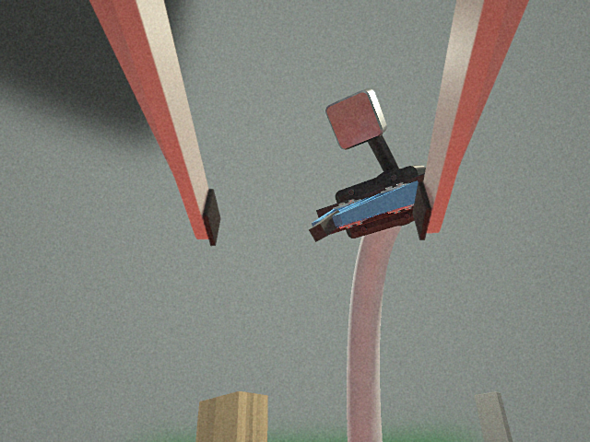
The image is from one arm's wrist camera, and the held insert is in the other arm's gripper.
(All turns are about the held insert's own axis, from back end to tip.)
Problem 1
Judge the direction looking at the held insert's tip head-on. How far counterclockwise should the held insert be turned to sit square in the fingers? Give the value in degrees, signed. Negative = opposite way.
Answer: -10

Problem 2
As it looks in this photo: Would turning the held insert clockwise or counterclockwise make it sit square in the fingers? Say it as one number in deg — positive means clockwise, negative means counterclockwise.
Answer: 10

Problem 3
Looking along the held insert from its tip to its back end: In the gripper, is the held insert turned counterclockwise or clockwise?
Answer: Counterclockwise
